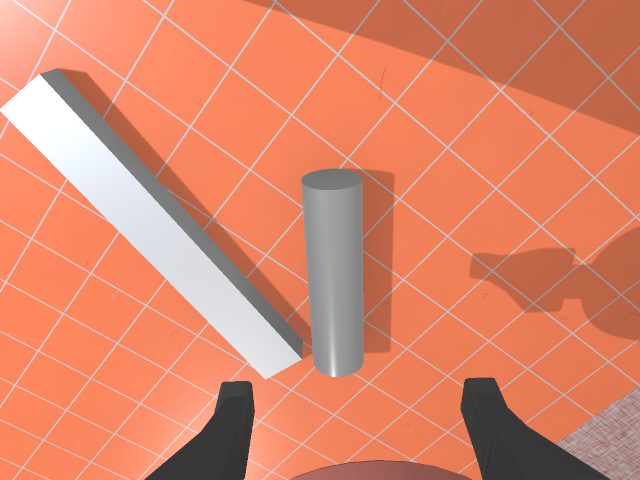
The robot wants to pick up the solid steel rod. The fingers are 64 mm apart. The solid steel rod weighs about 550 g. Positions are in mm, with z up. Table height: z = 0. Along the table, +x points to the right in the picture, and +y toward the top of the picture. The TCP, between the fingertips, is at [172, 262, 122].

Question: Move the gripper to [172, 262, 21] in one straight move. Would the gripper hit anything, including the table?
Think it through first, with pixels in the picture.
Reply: Path of the gripper's tip: [357, 395] to [343, 243]
Height above the table: 122 mm to 21 mm
Nothing is in the way.
Answer: No

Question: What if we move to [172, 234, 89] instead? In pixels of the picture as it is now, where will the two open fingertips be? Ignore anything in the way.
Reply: [269, 386] and [433, 384]

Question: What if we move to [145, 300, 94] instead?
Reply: [173, 243] and [371, 240]

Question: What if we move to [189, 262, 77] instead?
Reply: [311, 311] and [476, 308]

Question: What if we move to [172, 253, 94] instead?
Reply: [264, 358] and [439, 355]
